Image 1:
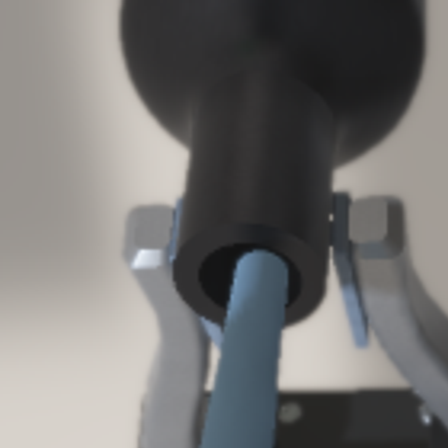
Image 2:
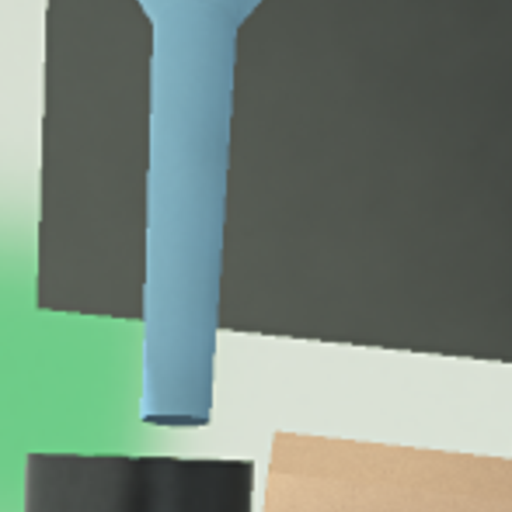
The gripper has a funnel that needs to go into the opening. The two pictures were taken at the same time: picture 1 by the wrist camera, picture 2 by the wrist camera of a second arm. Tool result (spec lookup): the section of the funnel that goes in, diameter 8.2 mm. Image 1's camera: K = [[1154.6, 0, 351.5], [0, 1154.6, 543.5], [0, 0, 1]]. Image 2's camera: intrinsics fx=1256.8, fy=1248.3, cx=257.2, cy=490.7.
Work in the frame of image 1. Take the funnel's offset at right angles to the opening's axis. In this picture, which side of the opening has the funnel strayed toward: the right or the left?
It has strayed toward the right.

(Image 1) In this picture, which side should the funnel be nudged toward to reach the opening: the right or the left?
It should be nudged toward the left.

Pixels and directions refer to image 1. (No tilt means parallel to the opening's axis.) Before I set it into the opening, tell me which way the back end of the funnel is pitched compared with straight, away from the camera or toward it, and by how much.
Toward the camera by 8.7°

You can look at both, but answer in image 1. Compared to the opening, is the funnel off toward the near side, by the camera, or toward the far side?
Toward the near side, 6 mm.

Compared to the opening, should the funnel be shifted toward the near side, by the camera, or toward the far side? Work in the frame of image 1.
Toward the far side, 6 mm.

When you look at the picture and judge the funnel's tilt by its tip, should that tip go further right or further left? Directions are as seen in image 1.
The tip should go further left.

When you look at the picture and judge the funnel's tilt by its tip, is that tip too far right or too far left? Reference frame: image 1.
The tip is too far right.

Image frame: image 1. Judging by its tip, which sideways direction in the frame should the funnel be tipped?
Left
